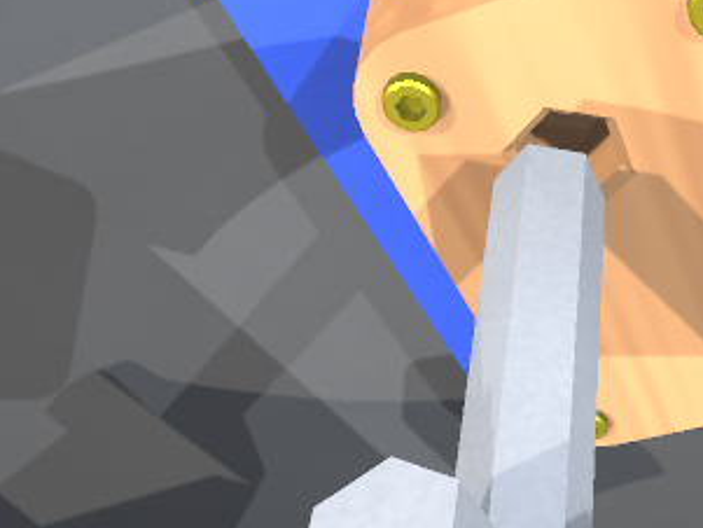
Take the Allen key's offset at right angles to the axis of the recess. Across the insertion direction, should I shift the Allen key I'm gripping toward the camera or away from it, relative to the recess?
I should shift it away from the camera.
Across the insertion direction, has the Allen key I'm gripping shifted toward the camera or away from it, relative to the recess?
It has shifted toward the camera.
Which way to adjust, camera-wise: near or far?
Far.
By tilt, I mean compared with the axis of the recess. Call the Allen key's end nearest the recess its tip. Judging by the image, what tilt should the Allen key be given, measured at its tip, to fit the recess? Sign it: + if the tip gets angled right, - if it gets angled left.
-2°
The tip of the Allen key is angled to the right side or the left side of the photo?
It is angled to the right side.
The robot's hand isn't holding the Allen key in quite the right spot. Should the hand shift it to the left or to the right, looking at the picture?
It should shift it to the right.
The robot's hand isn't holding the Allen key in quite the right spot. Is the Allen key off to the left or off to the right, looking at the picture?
It's off to the left.
